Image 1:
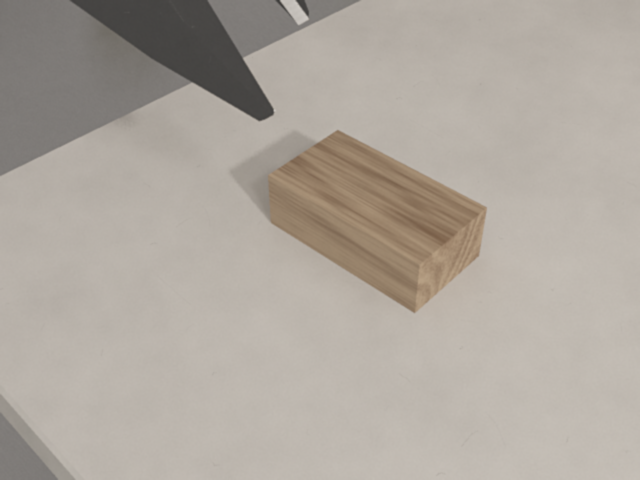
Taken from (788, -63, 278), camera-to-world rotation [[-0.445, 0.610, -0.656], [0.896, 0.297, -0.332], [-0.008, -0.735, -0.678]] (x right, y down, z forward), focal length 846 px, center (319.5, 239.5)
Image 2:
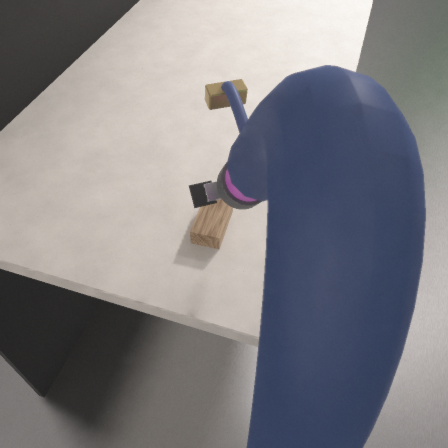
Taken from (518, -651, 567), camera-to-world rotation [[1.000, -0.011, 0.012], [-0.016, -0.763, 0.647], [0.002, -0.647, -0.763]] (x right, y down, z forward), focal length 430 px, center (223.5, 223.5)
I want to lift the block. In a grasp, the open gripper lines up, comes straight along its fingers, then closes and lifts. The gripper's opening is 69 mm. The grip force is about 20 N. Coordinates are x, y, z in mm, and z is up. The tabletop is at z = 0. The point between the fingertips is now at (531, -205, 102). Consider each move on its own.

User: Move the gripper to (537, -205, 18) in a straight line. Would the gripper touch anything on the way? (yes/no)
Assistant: yes

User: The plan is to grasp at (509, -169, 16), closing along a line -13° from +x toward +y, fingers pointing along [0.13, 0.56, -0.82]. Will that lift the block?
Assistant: Yes.

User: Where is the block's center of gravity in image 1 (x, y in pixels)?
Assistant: (373, 215)

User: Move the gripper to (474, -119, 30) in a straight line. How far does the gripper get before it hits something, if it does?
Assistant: All the way

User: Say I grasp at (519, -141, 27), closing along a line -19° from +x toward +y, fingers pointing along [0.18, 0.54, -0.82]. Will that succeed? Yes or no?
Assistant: Yes

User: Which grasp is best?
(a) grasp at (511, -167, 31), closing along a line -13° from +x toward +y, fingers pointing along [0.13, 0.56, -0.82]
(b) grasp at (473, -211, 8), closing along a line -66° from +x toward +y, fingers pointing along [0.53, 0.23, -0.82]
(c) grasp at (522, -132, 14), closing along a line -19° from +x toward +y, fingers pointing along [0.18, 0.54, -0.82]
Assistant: (c)

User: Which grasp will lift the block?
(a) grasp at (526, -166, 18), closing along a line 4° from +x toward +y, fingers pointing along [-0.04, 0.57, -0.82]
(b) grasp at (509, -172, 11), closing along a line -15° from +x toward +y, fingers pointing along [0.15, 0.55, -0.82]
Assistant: (b)

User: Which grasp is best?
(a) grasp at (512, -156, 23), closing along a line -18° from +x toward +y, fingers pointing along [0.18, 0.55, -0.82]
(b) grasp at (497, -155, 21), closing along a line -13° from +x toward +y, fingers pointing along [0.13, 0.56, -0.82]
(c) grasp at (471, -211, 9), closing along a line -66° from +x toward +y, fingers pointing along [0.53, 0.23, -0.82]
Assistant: (a)

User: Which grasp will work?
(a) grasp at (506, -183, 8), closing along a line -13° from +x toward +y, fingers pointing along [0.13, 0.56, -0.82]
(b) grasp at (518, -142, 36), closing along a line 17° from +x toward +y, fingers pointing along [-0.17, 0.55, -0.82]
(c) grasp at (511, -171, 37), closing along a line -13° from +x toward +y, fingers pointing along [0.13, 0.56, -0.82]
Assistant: (a)

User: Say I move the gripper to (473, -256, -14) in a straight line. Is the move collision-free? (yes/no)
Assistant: no
